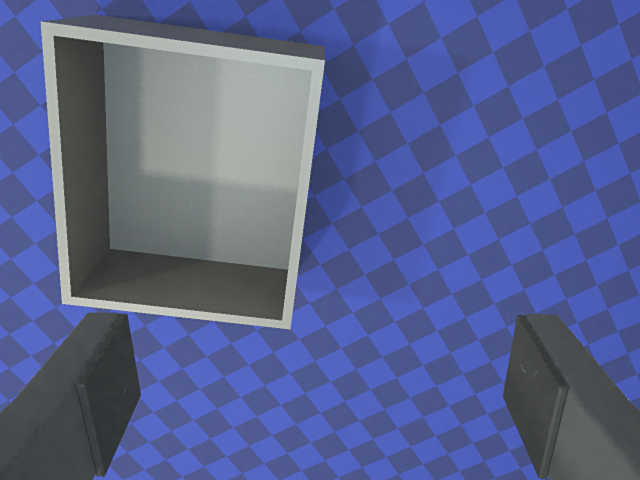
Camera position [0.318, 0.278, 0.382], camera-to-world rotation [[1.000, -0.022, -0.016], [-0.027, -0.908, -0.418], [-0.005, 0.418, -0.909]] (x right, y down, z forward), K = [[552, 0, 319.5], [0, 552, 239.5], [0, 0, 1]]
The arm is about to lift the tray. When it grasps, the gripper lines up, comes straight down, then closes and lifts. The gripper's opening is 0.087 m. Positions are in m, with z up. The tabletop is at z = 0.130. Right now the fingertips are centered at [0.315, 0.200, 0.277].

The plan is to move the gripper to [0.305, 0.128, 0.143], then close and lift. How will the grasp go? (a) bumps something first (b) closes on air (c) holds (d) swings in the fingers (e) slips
b
